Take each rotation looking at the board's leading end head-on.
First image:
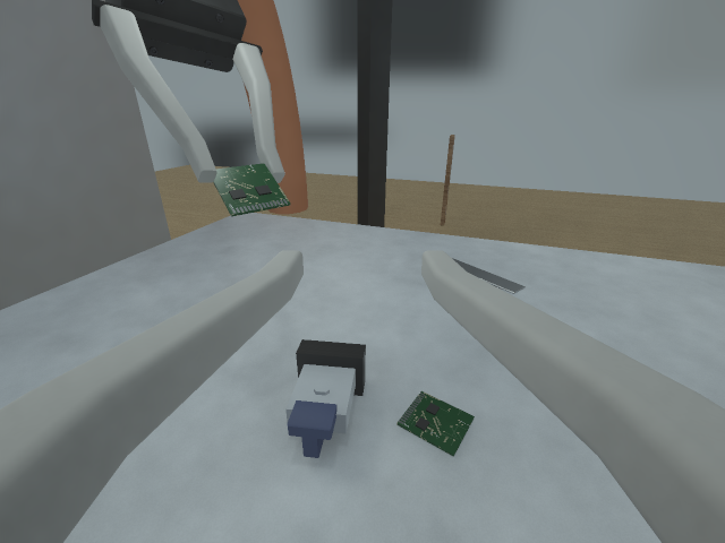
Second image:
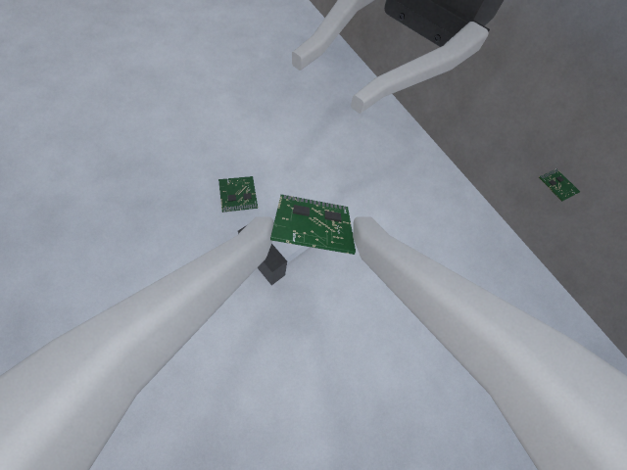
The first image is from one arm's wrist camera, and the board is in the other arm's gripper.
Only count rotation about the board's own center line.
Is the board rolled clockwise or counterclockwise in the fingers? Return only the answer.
Counterclockwise
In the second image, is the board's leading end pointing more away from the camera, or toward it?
Away
